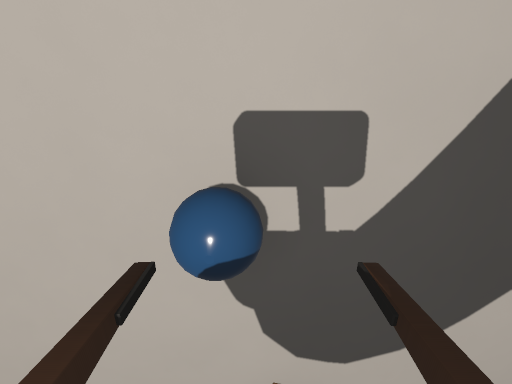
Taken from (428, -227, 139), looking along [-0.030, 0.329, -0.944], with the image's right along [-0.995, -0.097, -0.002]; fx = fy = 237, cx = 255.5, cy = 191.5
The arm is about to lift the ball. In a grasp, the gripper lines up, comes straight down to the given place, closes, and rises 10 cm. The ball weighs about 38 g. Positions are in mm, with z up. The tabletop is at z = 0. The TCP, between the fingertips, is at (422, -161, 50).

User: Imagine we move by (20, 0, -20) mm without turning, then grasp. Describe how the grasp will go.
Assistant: It's held firmly, and lifts cleanly.

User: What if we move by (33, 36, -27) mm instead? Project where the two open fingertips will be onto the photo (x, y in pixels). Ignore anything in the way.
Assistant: (121, 282) and (270, 282)

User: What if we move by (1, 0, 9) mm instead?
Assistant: (143, 279) and (363, 280)
